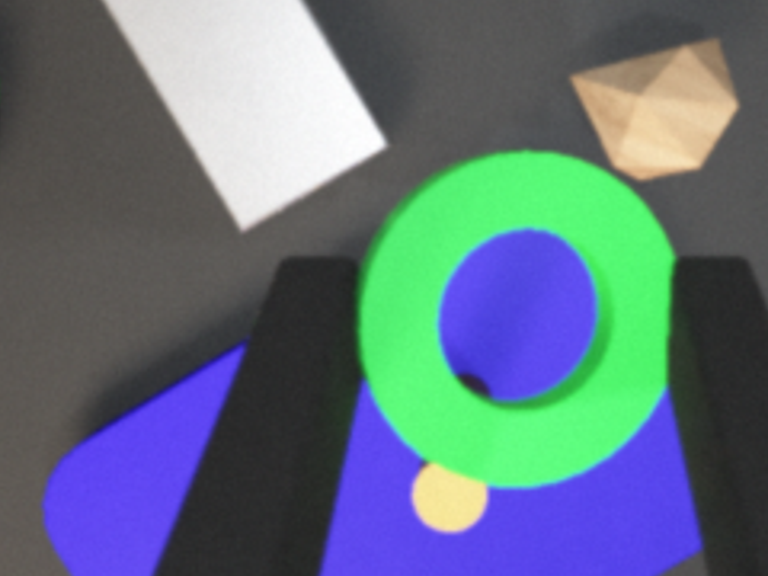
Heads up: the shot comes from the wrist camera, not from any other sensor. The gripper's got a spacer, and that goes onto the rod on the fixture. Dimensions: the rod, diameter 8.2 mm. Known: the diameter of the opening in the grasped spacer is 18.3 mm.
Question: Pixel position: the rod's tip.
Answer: (449, 495)
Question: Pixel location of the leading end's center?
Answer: (513, 311)
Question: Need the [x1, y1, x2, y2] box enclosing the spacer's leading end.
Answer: [354, 152, 661, 471]
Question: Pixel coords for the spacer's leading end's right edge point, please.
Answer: (661, 320)
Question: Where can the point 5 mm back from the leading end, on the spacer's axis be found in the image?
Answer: (527, 319)
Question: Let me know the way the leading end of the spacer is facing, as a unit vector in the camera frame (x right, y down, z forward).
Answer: [-0.28, -0.03, 0.96]
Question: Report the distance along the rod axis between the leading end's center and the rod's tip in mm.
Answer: 10.6 mm
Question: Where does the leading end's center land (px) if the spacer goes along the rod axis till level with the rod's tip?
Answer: (513, 293)
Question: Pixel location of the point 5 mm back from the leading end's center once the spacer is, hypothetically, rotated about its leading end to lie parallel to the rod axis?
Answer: (513, 321)
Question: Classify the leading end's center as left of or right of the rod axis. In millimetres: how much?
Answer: right, 4.7 mm
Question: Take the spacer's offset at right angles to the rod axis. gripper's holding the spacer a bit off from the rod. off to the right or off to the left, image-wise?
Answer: to the right
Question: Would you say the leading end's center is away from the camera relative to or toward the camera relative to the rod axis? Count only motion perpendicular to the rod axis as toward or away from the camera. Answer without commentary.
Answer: toward
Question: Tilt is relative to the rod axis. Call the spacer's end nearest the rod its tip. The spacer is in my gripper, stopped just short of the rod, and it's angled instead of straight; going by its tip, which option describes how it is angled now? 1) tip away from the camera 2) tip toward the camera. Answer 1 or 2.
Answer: 1
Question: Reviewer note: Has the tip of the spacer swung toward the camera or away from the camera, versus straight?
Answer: The tip has swung 3° away from the camera.
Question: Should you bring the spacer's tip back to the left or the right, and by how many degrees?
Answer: The right, 16°
